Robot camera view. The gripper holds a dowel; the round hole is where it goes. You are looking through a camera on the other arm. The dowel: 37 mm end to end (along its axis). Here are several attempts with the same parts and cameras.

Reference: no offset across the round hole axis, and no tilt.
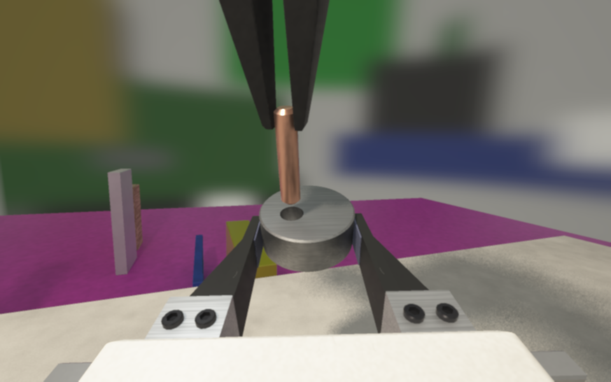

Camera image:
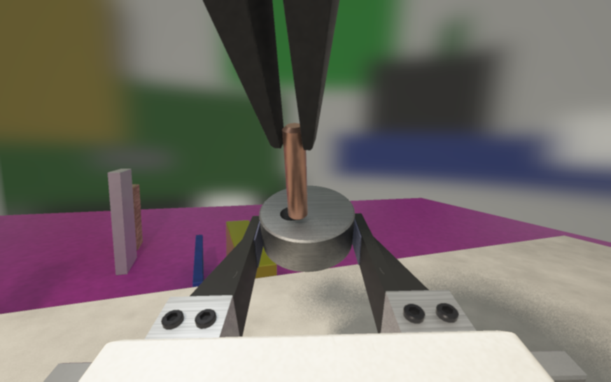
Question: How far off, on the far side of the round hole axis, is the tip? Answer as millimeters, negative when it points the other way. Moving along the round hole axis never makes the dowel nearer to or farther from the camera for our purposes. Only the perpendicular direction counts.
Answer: -3.7

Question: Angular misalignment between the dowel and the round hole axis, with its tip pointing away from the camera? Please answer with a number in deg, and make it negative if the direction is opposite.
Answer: 0.0

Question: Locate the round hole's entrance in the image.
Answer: (291, 213)

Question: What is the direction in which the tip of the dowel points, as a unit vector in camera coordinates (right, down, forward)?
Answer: [0.02, 0.85, 0.53]

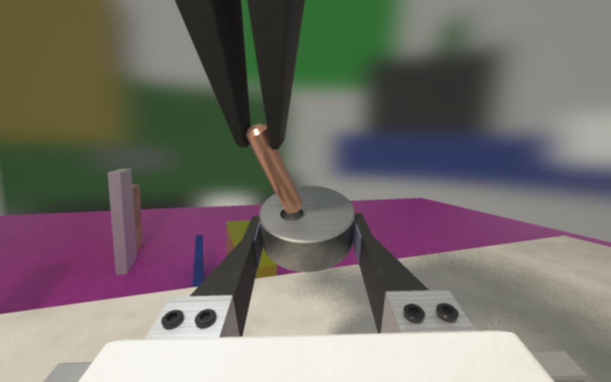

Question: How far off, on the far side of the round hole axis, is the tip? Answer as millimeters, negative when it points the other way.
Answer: -0.8

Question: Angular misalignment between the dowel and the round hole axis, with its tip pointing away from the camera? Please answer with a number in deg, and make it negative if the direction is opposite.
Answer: 1.6

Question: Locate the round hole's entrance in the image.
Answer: (291, 213)

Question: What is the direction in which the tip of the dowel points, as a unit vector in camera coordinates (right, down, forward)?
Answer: [0.34, 0.77, 0.54]

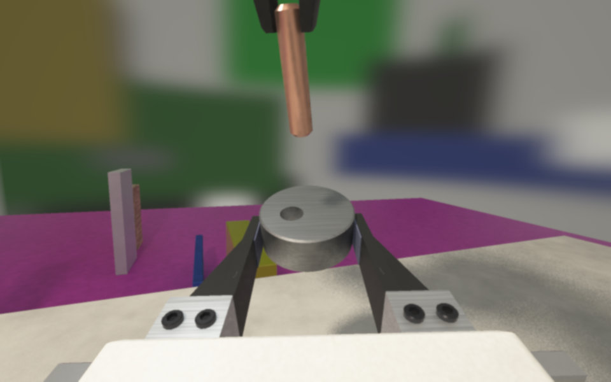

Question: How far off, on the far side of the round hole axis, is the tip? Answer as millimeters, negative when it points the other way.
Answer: -1.4

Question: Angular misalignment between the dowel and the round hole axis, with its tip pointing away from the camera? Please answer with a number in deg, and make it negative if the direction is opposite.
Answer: -0.5

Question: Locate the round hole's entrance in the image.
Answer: (291, 213)

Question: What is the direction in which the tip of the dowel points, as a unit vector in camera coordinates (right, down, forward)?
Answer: [0.10, 0.85, 0.52]

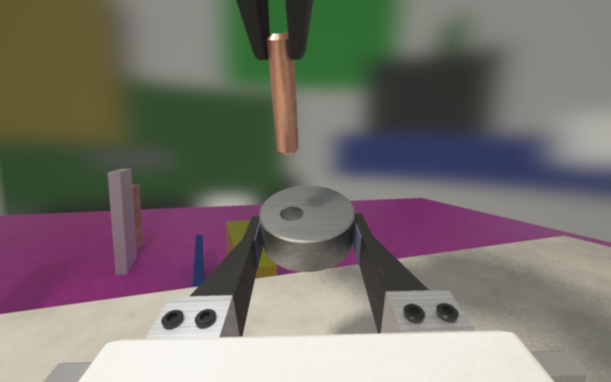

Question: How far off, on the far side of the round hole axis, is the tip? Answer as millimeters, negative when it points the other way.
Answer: 0.4

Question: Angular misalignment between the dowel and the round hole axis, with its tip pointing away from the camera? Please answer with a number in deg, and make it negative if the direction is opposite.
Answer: 0.0

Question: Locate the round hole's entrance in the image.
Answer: (291, 213)

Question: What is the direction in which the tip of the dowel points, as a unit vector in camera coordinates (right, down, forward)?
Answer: [0.03, 0.85, 0.53]

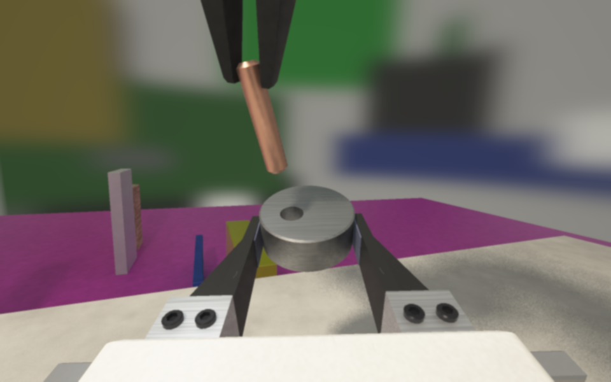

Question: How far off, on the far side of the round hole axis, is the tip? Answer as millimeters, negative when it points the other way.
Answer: -1.3

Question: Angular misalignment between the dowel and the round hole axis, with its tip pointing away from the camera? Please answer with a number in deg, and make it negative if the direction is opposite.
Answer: -4.5

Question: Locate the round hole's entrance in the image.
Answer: (291, 213)

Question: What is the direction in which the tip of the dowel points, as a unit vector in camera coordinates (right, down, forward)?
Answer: [0.21, 0.86, 0.46]

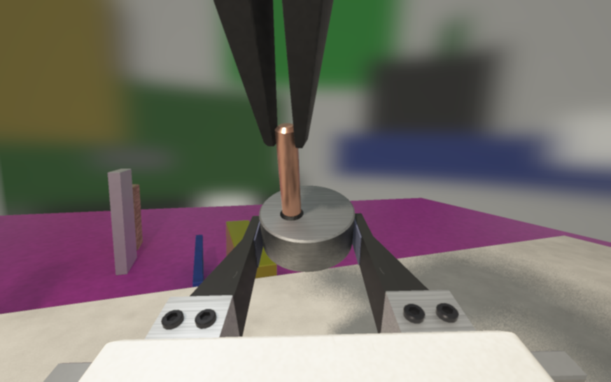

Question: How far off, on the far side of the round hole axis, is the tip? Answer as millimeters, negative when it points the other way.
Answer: -0.1

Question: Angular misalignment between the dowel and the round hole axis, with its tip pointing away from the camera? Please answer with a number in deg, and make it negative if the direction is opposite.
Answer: 0.1

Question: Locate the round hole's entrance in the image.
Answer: (291, 213)

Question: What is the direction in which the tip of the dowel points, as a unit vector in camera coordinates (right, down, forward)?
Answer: [0.03, 0.85, 0.53]

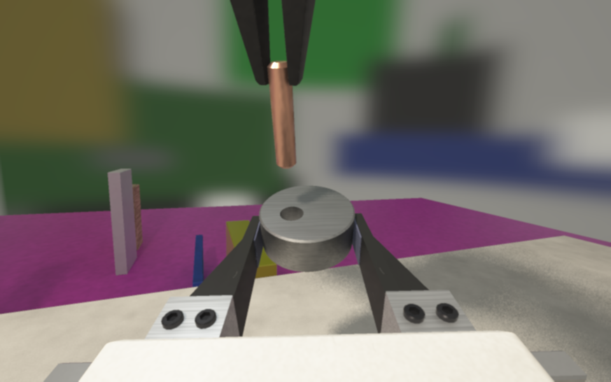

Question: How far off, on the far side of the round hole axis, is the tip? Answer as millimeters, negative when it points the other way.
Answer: 5.4

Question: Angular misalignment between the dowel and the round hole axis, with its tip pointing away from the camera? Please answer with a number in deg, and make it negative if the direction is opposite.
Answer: 0.6

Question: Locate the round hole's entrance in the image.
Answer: (291, 213)

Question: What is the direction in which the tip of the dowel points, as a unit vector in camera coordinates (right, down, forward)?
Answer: [0.03, 0.84, 0.54]
